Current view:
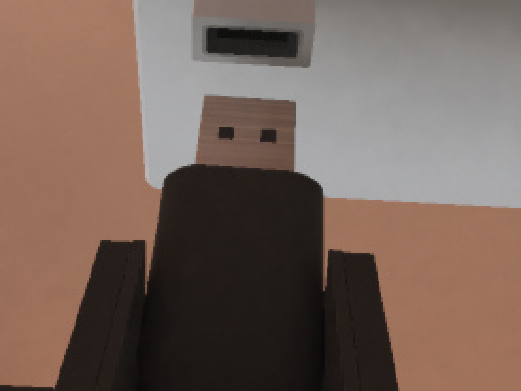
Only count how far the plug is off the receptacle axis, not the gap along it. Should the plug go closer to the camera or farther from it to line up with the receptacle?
Closer

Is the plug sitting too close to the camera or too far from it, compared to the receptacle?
Too far

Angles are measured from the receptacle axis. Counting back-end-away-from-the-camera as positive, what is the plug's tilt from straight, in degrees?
2 degrees
